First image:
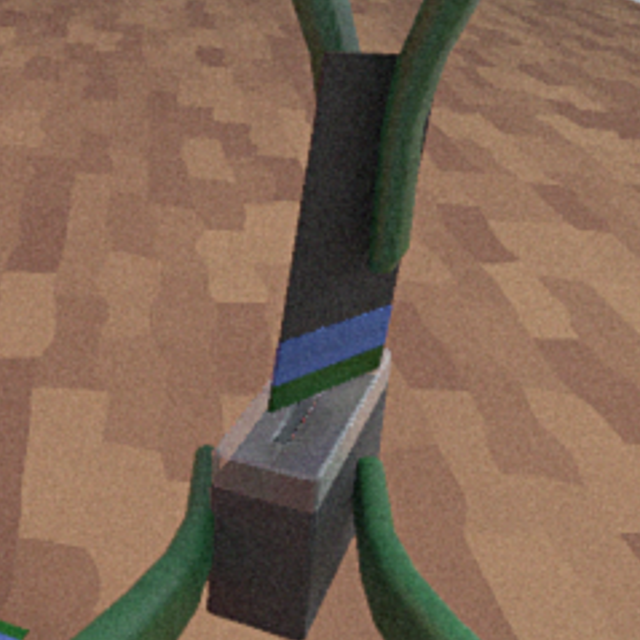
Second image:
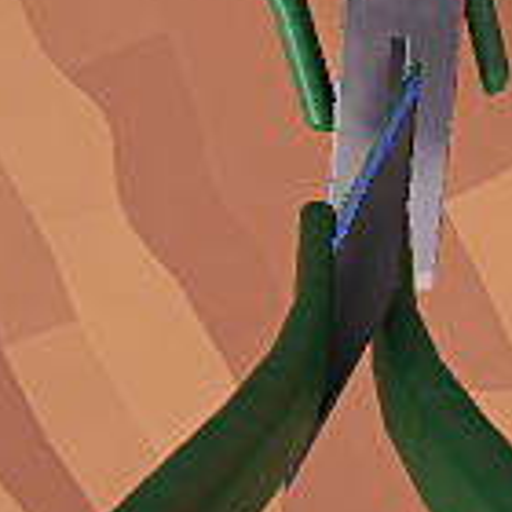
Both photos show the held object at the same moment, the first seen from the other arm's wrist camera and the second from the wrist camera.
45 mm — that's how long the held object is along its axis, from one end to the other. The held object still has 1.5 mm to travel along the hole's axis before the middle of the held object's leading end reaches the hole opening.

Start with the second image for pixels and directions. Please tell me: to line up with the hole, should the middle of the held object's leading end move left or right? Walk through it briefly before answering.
Tip at [373, 149], hole at [391, 145]
Gap along the axis ≈ 1.5 mm
Pushed straight in, it lands at [373, 145]
Its miss has a component of 17.9 px left
Scale that way ≈ 8.25 px/mm
Offset = 17.9 / 8.25 = 2.2 mm
So: right

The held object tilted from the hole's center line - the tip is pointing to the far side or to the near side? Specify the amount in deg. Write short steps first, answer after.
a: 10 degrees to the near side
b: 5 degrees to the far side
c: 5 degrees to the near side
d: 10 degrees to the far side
Tip at [373, 149]
30 mm back along its center line: [353, 293]
If it were straight, that would be at [372, 271]
The difference has a component of 22.9 px to the far side
At about 8.85 px/mm, that's 22.9 / 8.85 = 2.6 mm
Its rear end leans asin(2.6 / 30) = 5° that way, so its tip points to the near side
So: c

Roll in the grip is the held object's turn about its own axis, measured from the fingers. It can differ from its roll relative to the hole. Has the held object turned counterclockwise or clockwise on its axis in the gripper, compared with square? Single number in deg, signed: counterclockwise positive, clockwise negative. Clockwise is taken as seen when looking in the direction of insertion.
-19

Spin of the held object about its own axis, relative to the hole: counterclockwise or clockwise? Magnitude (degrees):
clockwise, 19 degrees

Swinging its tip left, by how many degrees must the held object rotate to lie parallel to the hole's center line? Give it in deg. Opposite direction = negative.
4

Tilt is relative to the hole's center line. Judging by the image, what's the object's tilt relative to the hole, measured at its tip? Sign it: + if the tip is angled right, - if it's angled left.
4°
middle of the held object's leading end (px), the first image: [327, 388]
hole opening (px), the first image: [311, 395]
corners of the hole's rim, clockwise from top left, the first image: [331, 354], [344, 356], [286, 443], [272, 440]
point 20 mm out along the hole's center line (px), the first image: [322, 261]
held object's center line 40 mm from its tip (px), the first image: [380, 96]
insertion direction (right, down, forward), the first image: [-0.02, 0.90, 0.43]
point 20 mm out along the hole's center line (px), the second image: [393, 219]
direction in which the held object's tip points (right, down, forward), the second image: [0.15, -0.43, 0.89]
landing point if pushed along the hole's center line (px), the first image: [326, 397]

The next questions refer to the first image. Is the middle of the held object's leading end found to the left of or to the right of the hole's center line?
right

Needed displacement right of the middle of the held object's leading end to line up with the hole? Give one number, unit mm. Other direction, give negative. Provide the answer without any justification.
-2.1
